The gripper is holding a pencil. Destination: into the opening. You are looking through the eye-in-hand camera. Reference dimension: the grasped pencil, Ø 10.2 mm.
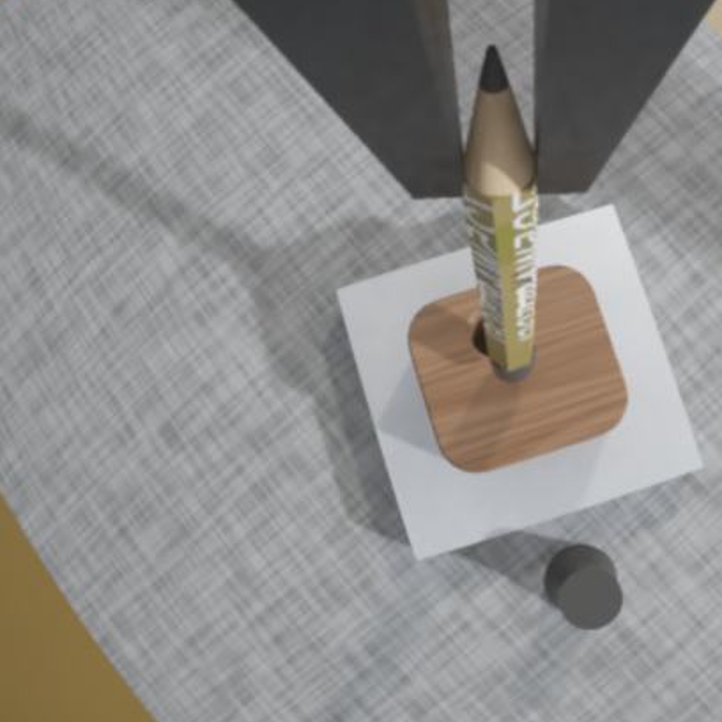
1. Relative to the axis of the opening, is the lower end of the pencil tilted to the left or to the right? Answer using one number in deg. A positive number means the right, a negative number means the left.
1
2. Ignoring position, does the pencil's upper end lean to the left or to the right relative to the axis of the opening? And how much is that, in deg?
left, 1 degree
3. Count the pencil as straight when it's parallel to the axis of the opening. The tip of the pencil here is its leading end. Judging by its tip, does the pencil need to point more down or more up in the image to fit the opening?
up
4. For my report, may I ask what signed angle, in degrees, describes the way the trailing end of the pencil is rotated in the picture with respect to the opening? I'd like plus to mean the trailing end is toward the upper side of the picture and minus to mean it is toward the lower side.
+8°
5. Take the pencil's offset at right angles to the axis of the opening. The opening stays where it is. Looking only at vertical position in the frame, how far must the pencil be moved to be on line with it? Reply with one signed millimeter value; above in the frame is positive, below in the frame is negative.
+8.0 mm
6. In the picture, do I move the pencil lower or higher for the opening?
Move it higher in the picture.
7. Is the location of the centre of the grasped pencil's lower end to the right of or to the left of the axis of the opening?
right
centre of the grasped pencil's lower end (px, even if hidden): (512, 362)
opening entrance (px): (494, 332)
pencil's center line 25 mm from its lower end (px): (510, 328)
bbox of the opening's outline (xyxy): [470, 308, 519, 357]
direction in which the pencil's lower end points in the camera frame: [0.00, 0.27, 0.96]
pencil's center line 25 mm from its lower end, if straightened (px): (511, 345)
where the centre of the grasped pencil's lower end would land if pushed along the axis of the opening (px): (512, 366)
